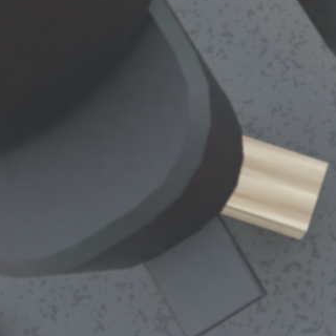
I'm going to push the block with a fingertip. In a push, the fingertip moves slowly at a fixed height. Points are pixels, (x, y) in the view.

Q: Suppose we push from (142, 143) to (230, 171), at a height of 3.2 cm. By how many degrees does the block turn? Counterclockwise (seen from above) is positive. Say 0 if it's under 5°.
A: 0
